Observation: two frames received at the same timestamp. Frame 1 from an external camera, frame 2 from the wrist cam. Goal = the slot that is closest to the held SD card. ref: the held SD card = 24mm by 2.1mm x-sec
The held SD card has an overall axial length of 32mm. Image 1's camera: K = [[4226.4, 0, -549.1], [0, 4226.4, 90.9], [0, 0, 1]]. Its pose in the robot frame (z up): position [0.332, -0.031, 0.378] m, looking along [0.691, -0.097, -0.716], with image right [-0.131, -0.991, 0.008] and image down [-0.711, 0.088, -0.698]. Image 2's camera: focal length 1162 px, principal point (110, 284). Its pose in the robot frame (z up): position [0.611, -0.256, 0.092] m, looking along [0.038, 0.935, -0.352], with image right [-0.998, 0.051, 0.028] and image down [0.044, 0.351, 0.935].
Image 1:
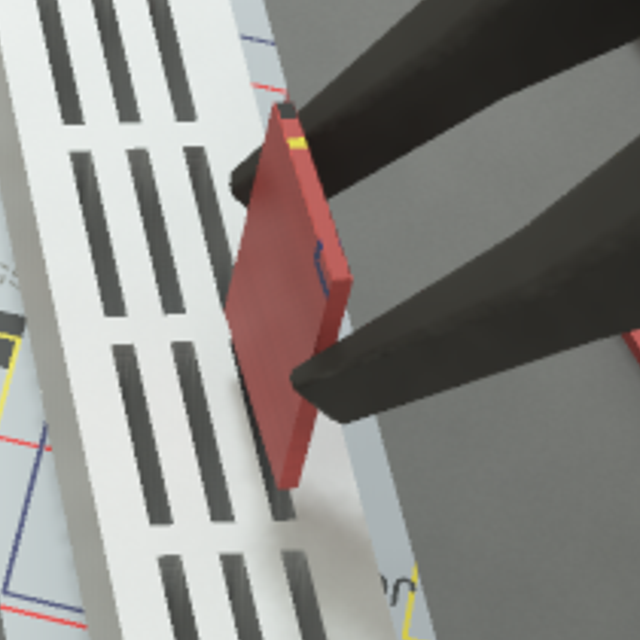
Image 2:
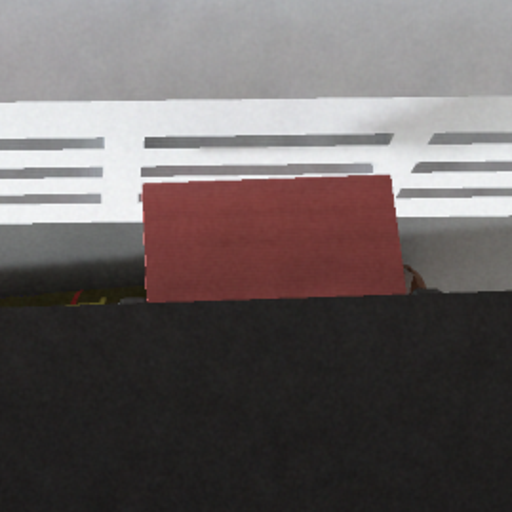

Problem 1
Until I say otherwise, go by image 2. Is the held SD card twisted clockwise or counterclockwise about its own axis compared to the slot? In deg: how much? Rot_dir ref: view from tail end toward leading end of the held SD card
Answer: counterclockwise, 2.6°
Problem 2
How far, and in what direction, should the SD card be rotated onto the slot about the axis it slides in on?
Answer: 2.6 degrees clockwise
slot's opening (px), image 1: (262, 428)
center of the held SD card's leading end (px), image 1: (259, 399)
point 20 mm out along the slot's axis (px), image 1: (291, 300)
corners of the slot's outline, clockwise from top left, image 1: (229, 339), (252, 339), (297, 519), (273, 520)
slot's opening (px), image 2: (268, 141)
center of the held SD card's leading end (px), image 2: (265, 182)
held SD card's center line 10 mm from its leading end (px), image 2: (273, 277)
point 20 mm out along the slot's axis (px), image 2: (284, 335)
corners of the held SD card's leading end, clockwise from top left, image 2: (141, 182), (390, 173), (386, 182), (141, 191)
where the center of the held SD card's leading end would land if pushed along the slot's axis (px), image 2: (262, 144)
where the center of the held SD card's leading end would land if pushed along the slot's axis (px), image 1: (254, 424)
